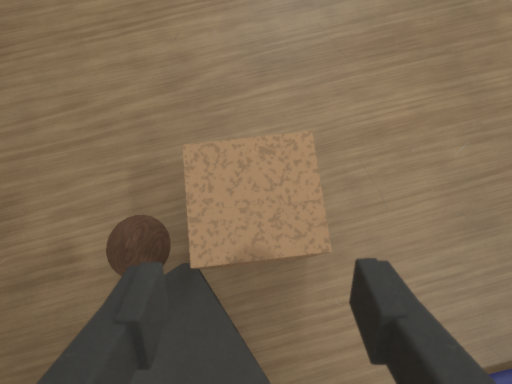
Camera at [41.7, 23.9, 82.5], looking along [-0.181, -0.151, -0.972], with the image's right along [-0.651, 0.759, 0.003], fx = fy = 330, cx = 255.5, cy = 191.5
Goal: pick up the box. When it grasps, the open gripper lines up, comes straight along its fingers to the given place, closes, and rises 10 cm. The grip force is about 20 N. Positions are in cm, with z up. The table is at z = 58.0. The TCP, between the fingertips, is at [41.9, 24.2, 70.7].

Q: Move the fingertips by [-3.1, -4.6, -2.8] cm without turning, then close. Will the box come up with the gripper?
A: No

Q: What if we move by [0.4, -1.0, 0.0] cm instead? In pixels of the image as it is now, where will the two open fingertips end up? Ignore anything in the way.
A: [137, 273] and [321, 269]

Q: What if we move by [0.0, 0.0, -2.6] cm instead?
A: [182, 282] and [334, 279]
